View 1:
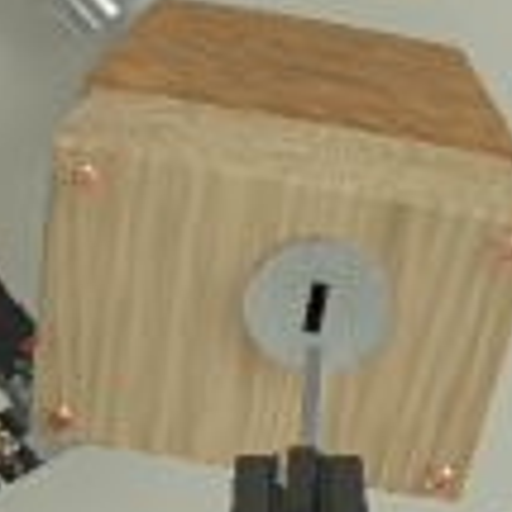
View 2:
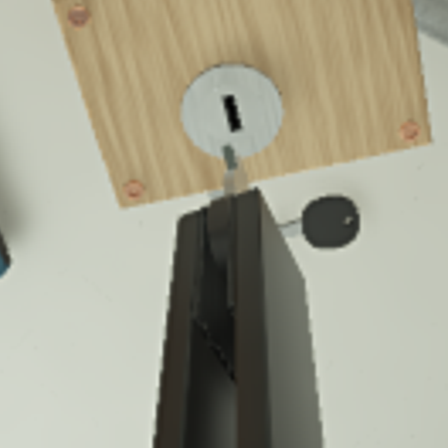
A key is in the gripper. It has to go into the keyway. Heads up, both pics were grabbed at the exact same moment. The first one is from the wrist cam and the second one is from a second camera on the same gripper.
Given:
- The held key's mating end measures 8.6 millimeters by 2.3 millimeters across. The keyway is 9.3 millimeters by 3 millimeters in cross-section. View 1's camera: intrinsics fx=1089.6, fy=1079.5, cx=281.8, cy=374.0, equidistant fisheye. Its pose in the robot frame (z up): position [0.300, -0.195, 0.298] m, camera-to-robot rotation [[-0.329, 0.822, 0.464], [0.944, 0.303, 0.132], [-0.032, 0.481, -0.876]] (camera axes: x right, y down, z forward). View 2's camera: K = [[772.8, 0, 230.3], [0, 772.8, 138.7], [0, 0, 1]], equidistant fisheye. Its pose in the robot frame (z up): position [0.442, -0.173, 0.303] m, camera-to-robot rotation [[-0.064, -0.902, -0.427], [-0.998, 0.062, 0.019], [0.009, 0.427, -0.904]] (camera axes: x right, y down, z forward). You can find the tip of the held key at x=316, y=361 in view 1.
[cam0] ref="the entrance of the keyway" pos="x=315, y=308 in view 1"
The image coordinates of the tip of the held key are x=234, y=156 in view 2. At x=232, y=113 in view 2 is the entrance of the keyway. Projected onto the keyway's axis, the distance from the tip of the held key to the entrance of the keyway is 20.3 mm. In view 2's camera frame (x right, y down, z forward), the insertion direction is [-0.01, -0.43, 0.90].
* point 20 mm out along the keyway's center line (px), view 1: x=315, y=366
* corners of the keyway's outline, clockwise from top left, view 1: x=312, y=281, x=330, y=284, x=319, y=334, x=301, y=331
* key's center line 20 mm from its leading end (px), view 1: x=310, y=437
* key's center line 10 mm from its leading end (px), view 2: x=235, y=176
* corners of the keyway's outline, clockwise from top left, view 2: x=221, y=96, x=233, y=94, x=242, y=129, x=230, y=132
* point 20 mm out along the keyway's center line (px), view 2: x=233, y=151
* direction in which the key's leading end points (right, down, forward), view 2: [-0.03, -0.38, 0.92]
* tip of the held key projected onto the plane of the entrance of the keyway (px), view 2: x=233, y=117
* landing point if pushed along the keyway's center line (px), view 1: x=316, y=302
